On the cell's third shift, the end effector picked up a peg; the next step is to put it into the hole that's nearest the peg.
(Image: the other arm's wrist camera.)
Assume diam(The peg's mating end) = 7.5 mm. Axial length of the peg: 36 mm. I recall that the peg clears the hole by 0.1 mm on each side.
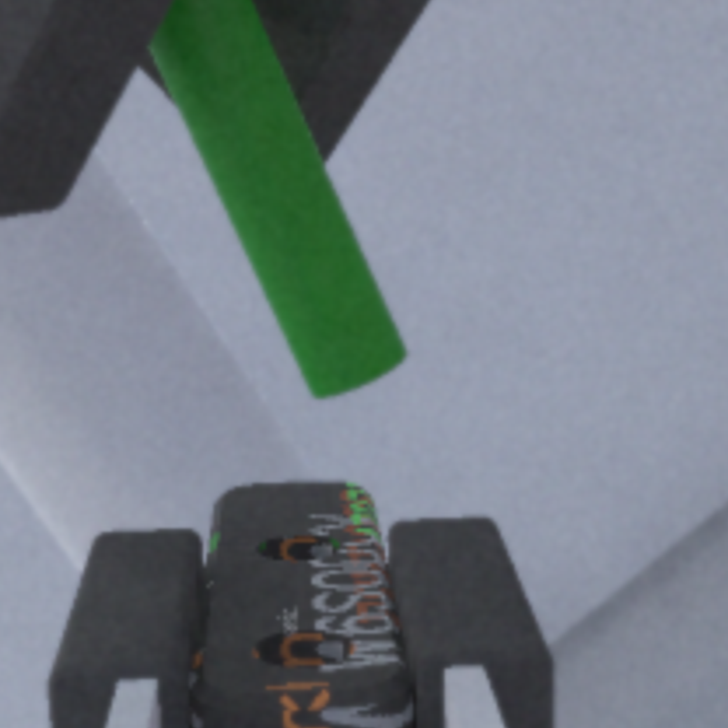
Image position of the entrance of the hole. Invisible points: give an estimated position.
(304, 648)
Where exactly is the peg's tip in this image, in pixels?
(359, 373)
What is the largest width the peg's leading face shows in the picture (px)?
106
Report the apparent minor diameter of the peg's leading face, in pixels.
26
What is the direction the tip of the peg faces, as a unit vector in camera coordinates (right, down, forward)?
[0.42, 0.87, 0.25]
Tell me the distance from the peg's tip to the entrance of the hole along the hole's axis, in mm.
21.1
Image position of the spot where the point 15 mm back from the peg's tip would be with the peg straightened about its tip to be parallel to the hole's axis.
(352, 159)
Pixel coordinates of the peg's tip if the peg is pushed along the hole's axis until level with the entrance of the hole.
(368, 654)
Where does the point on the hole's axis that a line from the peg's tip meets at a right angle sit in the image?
(293, 370)
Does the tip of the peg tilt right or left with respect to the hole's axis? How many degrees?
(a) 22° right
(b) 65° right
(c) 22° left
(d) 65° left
a
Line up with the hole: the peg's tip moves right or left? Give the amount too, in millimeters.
4.7 mm left
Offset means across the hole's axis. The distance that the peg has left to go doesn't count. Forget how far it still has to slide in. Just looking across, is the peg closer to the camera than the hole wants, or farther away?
closer
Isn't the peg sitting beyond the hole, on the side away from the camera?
No
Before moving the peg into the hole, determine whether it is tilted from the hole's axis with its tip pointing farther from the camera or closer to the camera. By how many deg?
4° farther
